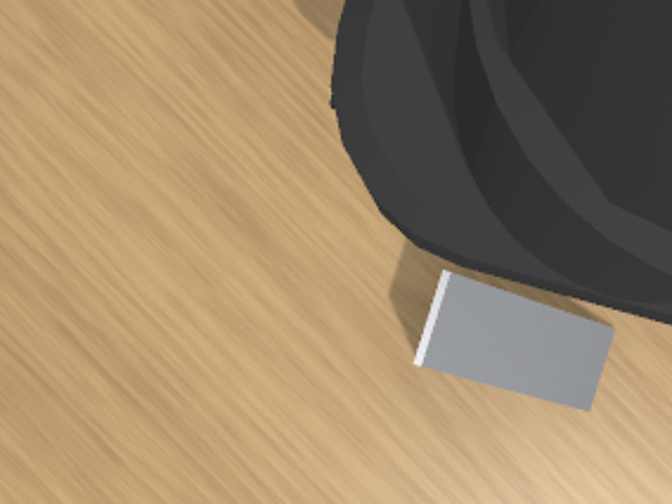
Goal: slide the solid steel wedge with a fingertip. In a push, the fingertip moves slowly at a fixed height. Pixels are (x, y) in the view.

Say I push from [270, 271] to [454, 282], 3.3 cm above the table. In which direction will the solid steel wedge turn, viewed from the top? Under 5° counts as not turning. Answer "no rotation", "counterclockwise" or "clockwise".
clockwise
